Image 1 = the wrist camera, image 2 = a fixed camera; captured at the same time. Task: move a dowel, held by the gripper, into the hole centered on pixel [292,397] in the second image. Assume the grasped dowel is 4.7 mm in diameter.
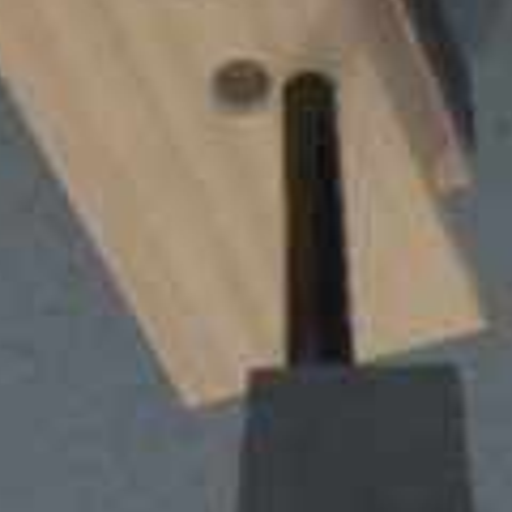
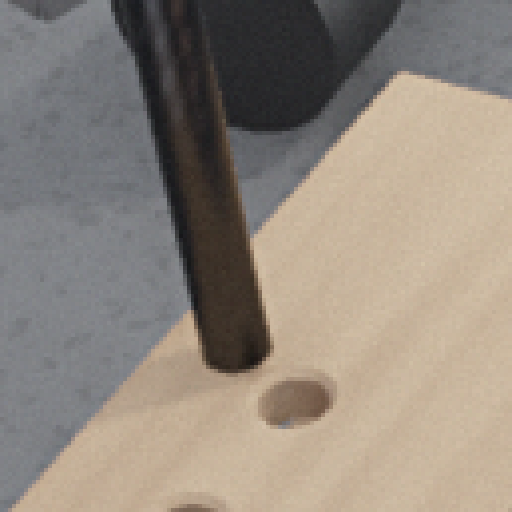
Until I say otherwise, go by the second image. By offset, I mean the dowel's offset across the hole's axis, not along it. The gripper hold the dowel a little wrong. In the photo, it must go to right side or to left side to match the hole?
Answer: Right side
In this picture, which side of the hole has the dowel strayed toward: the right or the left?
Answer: It has strayed toward the left.
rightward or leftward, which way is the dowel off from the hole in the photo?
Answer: leftward
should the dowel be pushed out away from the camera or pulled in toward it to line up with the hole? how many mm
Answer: pulled in toward the camera, 4.8 mm
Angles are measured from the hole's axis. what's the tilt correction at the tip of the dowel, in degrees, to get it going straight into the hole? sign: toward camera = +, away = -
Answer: -3.0°
